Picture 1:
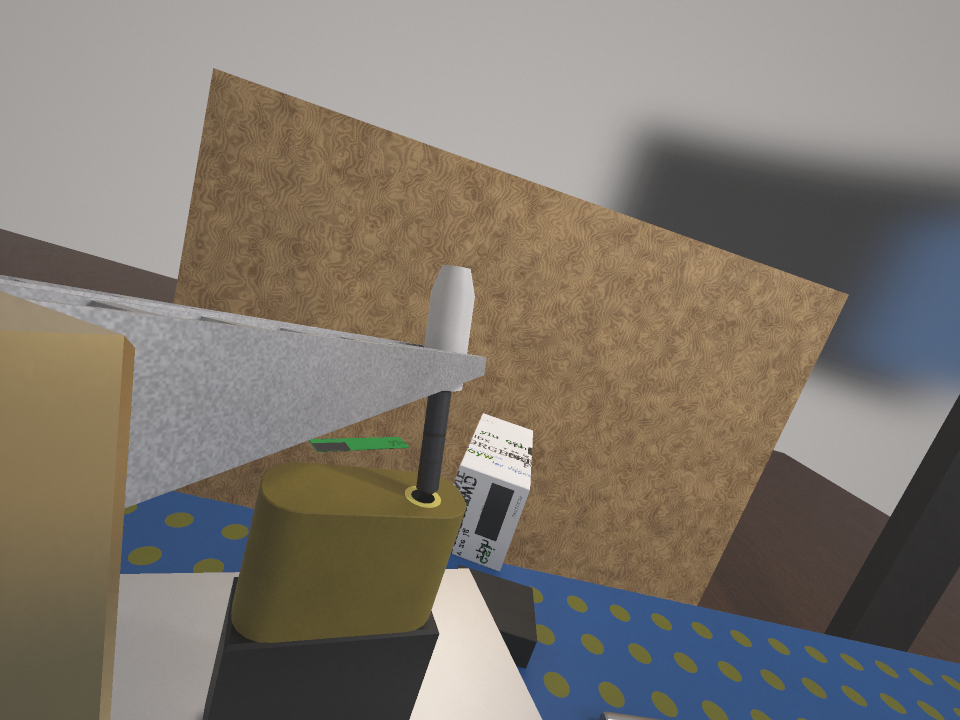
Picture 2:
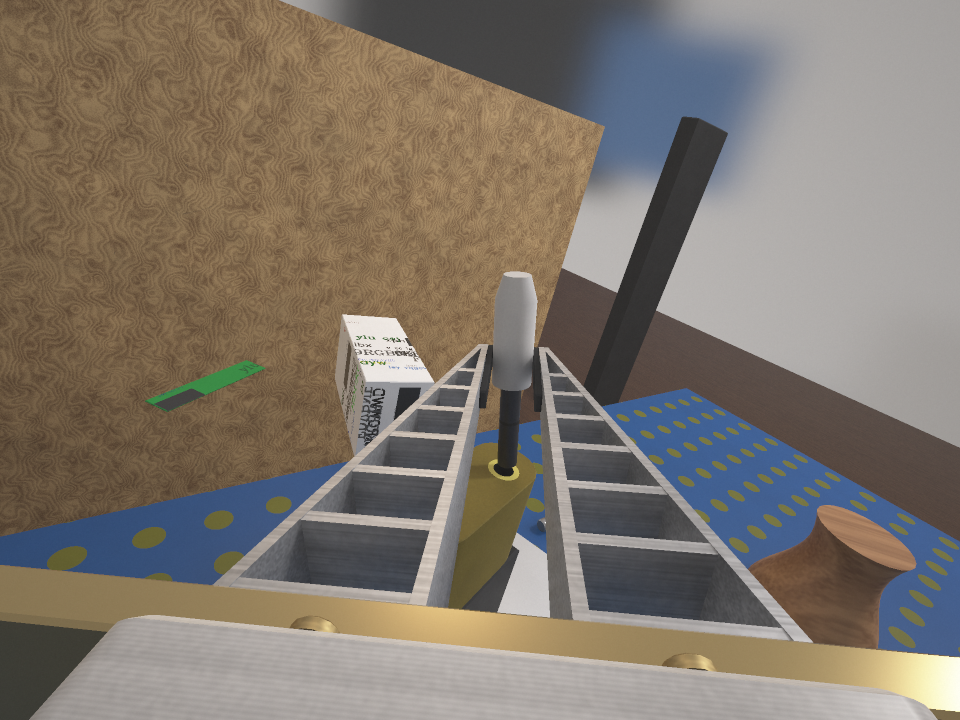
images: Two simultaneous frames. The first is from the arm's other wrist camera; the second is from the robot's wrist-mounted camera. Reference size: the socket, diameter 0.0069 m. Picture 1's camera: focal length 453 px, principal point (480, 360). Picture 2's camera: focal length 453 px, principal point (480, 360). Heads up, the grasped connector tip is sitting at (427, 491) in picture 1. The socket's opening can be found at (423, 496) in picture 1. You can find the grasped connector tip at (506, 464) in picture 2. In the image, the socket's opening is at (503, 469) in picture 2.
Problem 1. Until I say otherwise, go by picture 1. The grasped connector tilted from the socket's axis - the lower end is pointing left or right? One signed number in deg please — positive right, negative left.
10
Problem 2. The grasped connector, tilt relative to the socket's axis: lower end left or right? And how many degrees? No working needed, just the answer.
10° right
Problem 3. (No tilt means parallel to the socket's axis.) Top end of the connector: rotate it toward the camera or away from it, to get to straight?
Toward
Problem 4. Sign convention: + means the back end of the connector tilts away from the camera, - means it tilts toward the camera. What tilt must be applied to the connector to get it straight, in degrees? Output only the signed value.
-7
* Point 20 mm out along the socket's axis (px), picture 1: (443, 433)
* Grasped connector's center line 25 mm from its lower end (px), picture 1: (438, 404)
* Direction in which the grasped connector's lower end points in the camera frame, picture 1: [-0.14, 0.99, 0.09]
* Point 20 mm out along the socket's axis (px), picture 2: (519, 418)
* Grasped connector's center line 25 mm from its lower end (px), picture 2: (510, 396)
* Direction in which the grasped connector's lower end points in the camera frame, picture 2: [-0.02, 0.92, 0.39]
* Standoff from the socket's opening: 2 mm
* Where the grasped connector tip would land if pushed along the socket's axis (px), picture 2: (505, 469)
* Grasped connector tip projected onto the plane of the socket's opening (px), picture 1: (425, 497)
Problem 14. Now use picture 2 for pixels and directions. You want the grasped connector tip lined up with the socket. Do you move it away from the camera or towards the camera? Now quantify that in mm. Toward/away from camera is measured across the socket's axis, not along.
0 mm
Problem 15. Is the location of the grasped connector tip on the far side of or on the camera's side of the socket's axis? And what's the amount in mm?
0 mm
